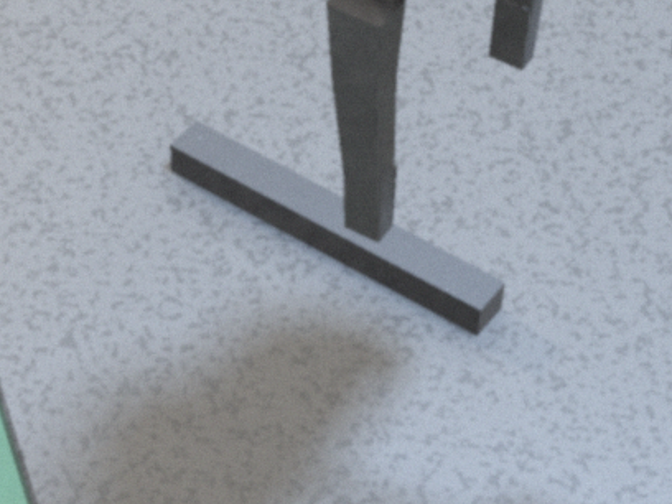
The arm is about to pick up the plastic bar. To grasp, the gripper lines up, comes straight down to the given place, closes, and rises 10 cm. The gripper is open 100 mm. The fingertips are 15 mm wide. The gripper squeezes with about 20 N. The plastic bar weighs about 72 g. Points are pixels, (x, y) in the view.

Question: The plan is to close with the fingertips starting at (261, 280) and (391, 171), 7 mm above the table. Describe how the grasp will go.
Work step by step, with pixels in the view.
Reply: Way in: clear.
The fingers overlap it by 13 mm from their tips.
Width at the pads: 22 mm
Once gripped, the pads press on it head-on.
Weight: about 72 g
Center of mass: (332, 225), 3 mm horizontally from the middle of where it's gripped
The pads can hold that.
Answer: It's held firmly, and lifts cleanly.
